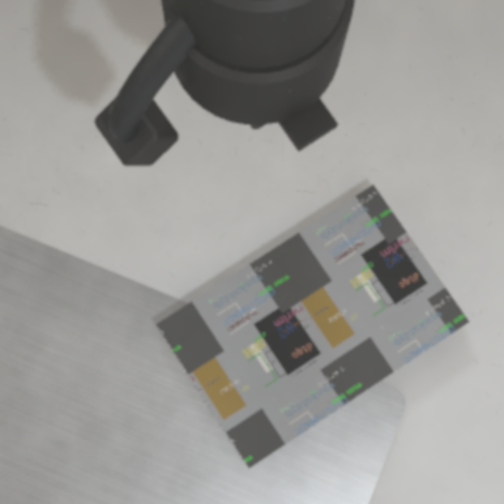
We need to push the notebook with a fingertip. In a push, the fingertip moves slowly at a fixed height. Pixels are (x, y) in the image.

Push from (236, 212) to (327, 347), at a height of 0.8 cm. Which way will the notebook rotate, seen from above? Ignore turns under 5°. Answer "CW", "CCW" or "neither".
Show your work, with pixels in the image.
In the image, it goes mostly down.
The center of mass is at (311, 324).
The push's line passes through the center of mass.
Pushing down, through the center of mass, slides it with almost no turn.
Answer: neither
